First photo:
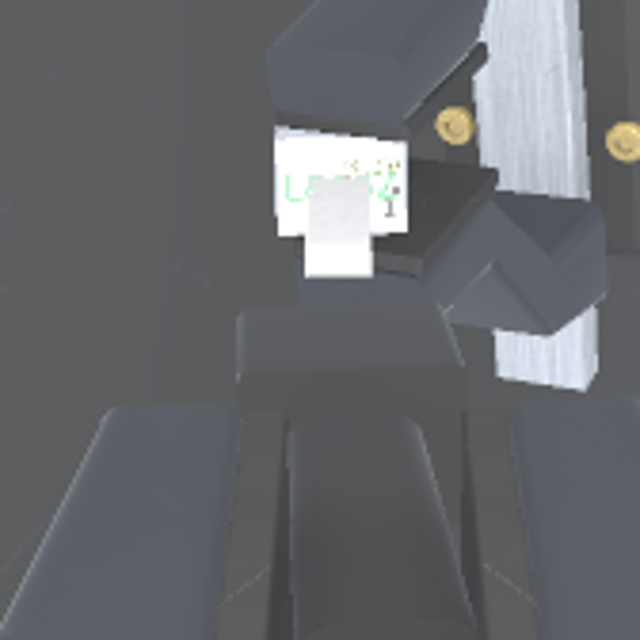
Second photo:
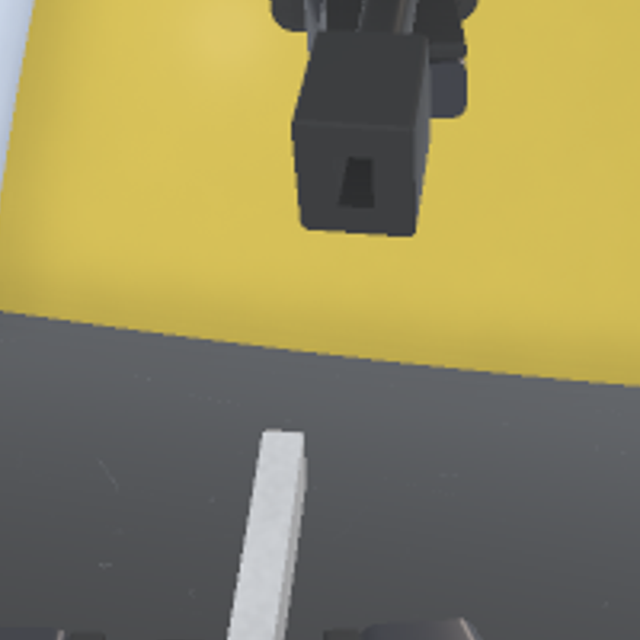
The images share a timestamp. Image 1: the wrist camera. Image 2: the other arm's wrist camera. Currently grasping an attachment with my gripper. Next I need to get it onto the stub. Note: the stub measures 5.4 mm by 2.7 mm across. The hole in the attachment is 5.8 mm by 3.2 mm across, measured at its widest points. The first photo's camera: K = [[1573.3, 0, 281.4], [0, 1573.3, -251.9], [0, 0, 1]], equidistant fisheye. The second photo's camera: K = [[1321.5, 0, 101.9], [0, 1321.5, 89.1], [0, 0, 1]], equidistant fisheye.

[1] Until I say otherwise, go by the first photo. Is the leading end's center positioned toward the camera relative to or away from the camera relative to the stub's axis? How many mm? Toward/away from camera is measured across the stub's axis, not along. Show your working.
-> The first photo: leading end at (342, 378), stub at (337, 263)
The second photo: leading end at (354, 182), stub at (285, 451)
Let g be the gap along the axis, d the offset away from the first photo's camera, and s the offset to the right in the first photo
s ≈ 0.7 mm
In the first photo it looks 7.5 mm out along the axis: 0.36 g + 0.93 d - 0.01 s = 7.5
In the second photo it looks 22.8 mm out along the axis: 0.79 g - 0.12 d + 0.61 s = 22.8
Solving: g = 27.9 mm, d = -2.7 mm
=> toward, 2.7 mm

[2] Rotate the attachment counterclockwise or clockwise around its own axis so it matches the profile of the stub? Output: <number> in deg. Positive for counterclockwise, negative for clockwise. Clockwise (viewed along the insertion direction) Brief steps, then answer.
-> Across its leading end, its midline runs from (240, 381) to (442, 373)
Matched to the stub, that would run from (240, 382) to (442, 372)
So it's rolled about 0°
=> 0

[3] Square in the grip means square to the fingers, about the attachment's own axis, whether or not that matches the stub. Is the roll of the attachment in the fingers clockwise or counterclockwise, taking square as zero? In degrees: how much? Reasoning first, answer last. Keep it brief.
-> Across its leading end, its midline runs from (240, 381) to (442, 373)
Square in the fingers, that would run from (240, 381) to (442, 373)
So it's rolled about 0°
=> 0 deg

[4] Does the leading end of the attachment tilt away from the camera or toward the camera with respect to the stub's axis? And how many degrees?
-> away, 5 deg

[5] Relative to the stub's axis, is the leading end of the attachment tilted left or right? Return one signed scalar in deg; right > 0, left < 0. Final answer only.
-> -4

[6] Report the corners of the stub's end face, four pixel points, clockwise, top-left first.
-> (310, 254), (363, 253), (364, 272), (311, 273)

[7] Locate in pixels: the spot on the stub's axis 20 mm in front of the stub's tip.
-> (332, 366)

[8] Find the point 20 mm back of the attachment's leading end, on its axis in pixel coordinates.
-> (363, 507)

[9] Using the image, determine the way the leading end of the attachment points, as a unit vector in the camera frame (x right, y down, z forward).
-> [-0.02, 0.05, 1.00]

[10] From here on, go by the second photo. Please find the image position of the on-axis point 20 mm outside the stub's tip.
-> (312, 255)

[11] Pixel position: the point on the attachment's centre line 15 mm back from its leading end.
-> (377, 70)

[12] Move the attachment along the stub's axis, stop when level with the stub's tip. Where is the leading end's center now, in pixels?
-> (327, 445)

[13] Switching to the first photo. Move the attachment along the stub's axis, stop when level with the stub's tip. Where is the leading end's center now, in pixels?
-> (347, 230)

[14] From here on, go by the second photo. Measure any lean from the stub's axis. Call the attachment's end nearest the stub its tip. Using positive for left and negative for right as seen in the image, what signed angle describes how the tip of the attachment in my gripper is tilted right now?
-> 5°
